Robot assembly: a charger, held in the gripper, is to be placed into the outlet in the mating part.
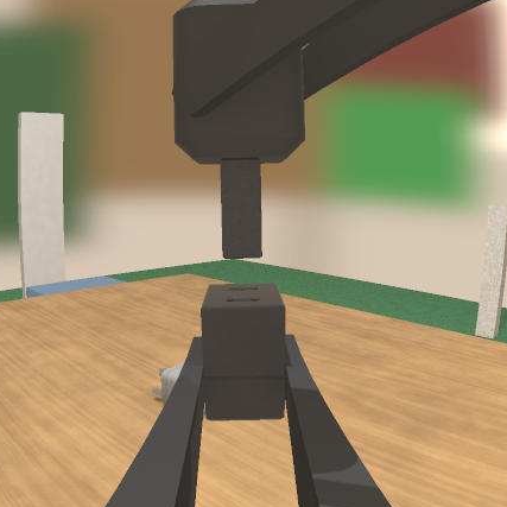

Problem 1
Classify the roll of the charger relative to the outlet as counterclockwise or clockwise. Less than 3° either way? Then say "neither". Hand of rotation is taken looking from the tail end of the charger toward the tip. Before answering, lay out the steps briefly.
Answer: Across its tip, its midline runs from (224, 253) to (260, 252)
Matched to the outlet, that would run from (224, 253) to (260, 252)
So it's rolled about 0°
Answer: neither
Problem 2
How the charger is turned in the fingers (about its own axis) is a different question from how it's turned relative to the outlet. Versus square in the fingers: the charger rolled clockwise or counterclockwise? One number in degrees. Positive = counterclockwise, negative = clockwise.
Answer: 17
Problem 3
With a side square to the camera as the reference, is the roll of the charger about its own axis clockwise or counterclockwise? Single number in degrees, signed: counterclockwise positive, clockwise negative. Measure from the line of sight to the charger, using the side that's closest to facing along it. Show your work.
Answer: Across its tip, its midline runs from (224, 253) to (260, 252)
Square to the camera, that would run from (224, 253) to (260, 252)
So it's rolled about 0°
Answer: 0
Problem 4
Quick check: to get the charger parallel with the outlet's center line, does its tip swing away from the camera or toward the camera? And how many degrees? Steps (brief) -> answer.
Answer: Tip at (242, 253)
30 mm back along its center line: (238, 81)
If it were straight, that would be at (237, 81)
The difference has a component of 0.2 px away from the camera
At about 1.28 px/mm, that's 0.2 / 1.28 = 0.2 mm
Its tail end leans asin(0.2 / 30) = 0° that way
Answer: 0°
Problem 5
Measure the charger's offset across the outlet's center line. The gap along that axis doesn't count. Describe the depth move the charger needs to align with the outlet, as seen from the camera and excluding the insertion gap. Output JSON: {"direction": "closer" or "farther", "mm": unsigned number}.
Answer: {"direction": "farther", "mm": 37.1}
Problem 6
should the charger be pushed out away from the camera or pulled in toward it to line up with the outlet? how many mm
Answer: pushed out away from the camera, 37.1 mm
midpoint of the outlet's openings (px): (242, 293)
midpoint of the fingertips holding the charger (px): (219, 115)
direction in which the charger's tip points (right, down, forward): [0.02, 0.97, 0.22]
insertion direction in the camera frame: [0.03, 0.97, 0.23]
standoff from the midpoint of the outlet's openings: 15.4 mm
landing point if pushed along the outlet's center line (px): (244, 337)
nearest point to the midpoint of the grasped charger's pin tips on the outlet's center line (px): (241, 233)
